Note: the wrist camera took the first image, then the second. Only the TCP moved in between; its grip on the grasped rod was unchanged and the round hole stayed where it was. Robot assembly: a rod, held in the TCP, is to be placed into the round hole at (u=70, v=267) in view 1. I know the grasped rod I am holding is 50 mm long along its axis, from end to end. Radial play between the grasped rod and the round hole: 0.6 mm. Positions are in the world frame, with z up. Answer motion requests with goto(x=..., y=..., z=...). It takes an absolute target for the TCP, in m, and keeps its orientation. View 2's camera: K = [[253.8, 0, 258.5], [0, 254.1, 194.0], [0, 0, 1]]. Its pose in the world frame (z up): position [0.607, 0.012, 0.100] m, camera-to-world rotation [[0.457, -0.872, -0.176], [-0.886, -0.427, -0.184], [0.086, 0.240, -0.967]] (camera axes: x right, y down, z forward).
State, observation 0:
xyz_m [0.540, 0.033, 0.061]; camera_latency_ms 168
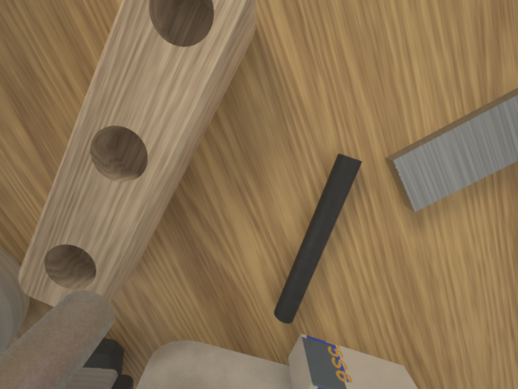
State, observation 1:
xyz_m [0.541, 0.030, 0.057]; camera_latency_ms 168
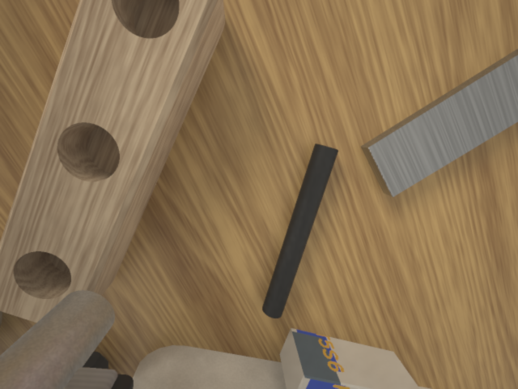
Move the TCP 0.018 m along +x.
goto(x=0.559, y=0.030, z=0.057)
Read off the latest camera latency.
168 ms
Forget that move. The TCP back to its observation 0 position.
goto(x=0.540, y=0.033, z=0.061)
